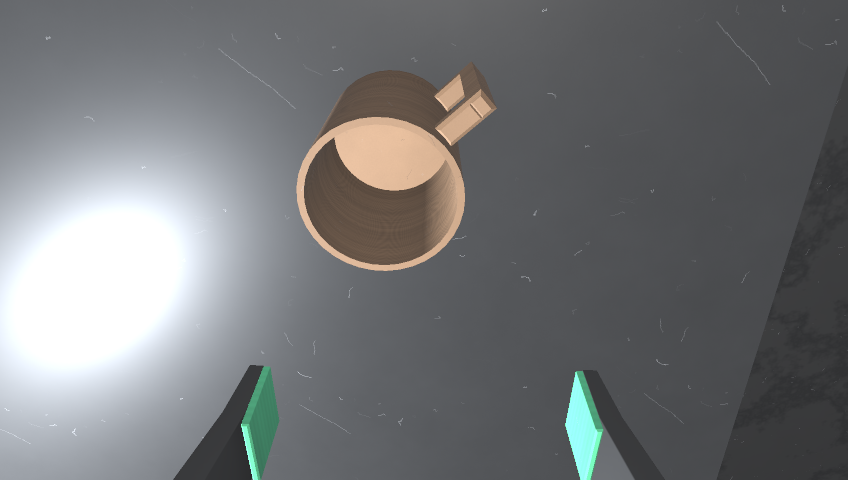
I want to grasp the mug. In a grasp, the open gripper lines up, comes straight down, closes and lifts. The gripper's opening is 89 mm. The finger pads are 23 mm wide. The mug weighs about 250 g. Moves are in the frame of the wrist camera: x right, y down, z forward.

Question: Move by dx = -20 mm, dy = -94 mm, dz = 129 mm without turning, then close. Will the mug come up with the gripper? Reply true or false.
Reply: true

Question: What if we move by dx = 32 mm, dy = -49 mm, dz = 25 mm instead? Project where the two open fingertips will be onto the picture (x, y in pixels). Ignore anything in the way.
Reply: (387, 232) and (643, 235)

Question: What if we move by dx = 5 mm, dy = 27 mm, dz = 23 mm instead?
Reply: (307, 454) and (566, 458)

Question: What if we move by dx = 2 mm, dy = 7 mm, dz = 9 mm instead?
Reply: (289, 408) and (568, 413)

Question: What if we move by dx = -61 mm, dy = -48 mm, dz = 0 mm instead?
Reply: (74, 235) and (368, 239)

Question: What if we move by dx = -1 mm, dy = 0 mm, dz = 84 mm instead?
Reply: (323, 341) and (517, 344)

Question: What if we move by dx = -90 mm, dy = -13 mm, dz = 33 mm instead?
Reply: (51, 333) and (296, 337)
